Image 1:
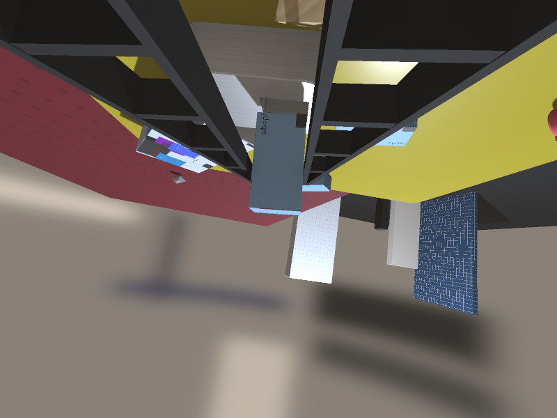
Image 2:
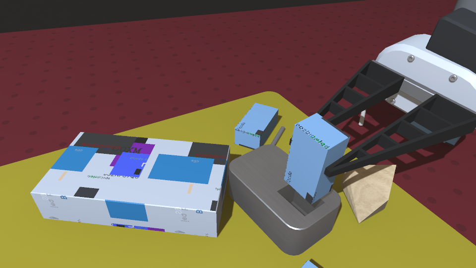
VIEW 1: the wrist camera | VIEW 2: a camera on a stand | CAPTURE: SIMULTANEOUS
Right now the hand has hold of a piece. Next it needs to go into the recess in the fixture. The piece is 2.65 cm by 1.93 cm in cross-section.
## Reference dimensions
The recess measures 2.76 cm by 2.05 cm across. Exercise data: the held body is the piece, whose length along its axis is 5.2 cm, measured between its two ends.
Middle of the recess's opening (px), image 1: [284, 110]
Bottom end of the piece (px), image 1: [282, 122]
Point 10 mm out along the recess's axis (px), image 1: [282, 125]
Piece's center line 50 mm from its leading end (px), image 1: [276, 208]
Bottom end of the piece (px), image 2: [306, 185]
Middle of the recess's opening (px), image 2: [300, 196]
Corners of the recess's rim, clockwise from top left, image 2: [276, 191], [297, 179], [325, 202], [304, 216]
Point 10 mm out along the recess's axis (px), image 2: [302, 187]
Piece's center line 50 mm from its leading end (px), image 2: [321, 132]
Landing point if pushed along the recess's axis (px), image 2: [304, 194]
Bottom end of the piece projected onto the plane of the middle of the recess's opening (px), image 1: [285, 106]
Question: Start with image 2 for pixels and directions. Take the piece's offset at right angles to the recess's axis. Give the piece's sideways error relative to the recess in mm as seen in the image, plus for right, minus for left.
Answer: +2.5 mm
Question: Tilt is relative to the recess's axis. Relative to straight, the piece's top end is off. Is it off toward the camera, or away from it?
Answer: toward
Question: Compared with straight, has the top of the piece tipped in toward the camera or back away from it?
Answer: It has tipped 4.9 degrees in toward the camera.
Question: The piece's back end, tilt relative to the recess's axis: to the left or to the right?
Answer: Right
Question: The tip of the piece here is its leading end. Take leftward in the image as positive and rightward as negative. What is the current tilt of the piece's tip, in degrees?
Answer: 2.0°
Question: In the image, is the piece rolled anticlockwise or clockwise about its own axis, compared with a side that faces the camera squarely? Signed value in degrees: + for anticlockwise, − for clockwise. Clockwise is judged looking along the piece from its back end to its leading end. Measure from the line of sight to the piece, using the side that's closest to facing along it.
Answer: -32.7
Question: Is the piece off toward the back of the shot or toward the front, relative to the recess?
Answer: Toward the back
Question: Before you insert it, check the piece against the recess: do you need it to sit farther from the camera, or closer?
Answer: Closer
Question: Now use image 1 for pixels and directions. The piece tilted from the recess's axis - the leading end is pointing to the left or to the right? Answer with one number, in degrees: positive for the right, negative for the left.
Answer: -4.9
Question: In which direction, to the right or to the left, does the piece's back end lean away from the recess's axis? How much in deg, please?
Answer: Right, 4.9°
